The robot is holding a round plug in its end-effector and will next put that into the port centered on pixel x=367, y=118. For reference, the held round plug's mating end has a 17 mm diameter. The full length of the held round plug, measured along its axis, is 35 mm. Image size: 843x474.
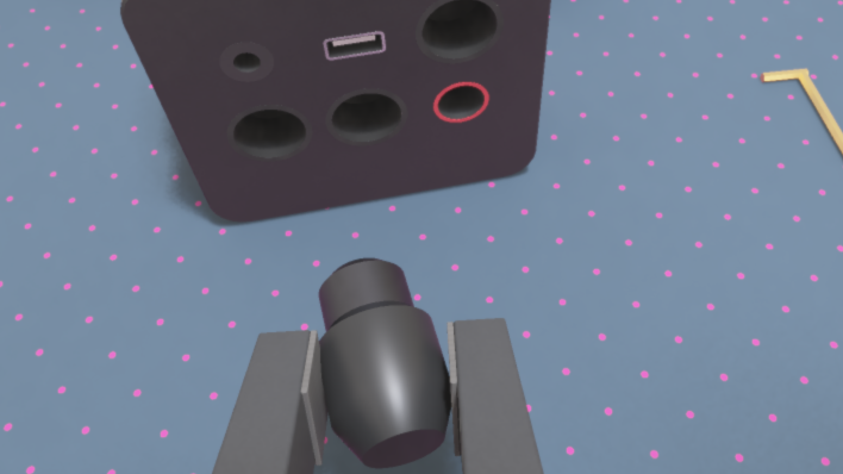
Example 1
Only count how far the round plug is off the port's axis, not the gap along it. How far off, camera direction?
13 mm too close to the camera.

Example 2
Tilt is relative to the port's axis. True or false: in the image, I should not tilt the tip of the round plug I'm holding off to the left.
True

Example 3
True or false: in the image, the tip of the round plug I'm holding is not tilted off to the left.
False

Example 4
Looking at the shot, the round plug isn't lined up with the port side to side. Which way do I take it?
Right

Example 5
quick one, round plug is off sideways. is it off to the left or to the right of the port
to the left
